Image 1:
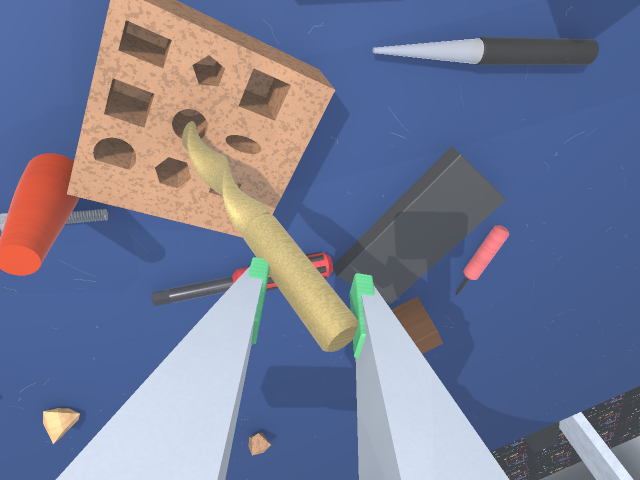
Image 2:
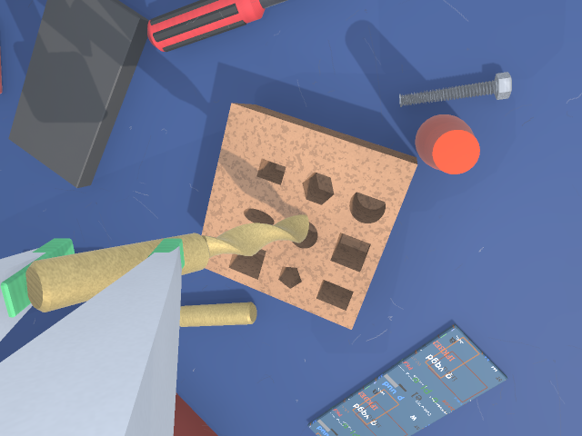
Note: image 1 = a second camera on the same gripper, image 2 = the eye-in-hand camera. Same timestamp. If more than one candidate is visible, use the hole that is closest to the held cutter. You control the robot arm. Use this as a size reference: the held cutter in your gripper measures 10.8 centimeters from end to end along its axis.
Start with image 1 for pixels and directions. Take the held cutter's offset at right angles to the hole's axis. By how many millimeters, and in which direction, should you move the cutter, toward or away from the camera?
3.6 mm toward the camera
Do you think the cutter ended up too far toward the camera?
No
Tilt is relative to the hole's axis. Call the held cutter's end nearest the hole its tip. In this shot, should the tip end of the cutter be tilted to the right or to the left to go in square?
It should be tilted to the right.
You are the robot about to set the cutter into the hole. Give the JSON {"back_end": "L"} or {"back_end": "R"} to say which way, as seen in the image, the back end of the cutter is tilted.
{"back_end": "R"}
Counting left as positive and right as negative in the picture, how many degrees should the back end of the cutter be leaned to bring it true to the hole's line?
21°
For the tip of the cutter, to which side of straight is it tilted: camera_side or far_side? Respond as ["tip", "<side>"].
["tip", "camera_side"]
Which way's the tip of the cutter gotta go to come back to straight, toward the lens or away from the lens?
Away
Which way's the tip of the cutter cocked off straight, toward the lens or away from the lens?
Toward
